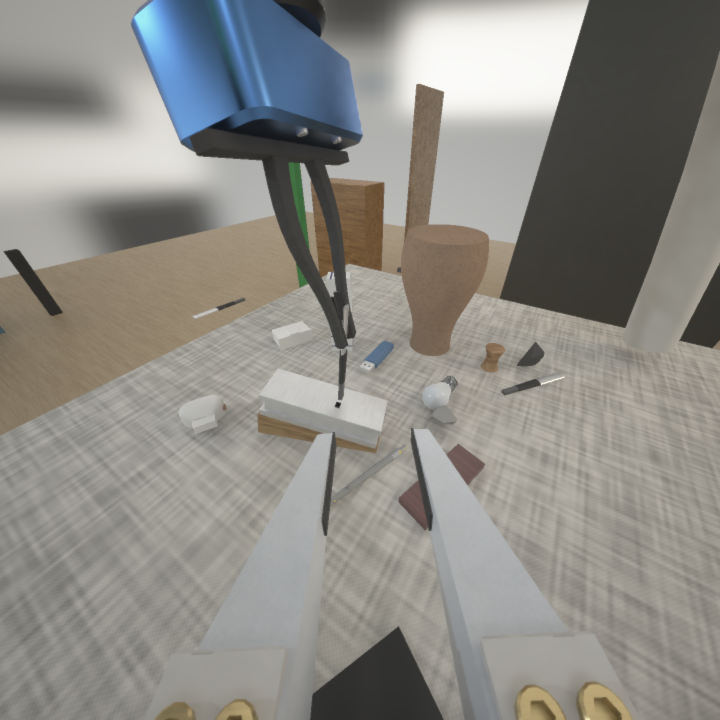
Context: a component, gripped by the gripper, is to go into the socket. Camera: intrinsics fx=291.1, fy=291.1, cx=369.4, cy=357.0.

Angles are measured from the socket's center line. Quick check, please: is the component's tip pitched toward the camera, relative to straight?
Yes

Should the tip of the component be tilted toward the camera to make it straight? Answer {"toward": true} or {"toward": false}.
{"toward": false}

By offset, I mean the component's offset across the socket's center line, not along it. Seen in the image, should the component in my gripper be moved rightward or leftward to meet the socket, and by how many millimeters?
Leftward, 1.1 mm

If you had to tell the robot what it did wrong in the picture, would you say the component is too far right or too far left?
I'd say it's too far right.

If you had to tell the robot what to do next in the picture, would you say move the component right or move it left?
I'd say move it left.

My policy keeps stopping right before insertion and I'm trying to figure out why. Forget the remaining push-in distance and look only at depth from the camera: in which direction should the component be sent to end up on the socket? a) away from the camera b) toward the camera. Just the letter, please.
b

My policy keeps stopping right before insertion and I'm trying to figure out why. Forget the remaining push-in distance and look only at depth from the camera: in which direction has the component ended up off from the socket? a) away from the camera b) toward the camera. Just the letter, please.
a

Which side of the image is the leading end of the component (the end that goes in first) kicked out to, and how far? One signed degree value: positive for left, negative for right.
-6°

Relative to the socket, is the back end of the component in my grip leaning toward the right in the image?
No

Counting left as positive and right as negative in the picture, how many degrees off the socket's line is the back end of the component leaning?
6°
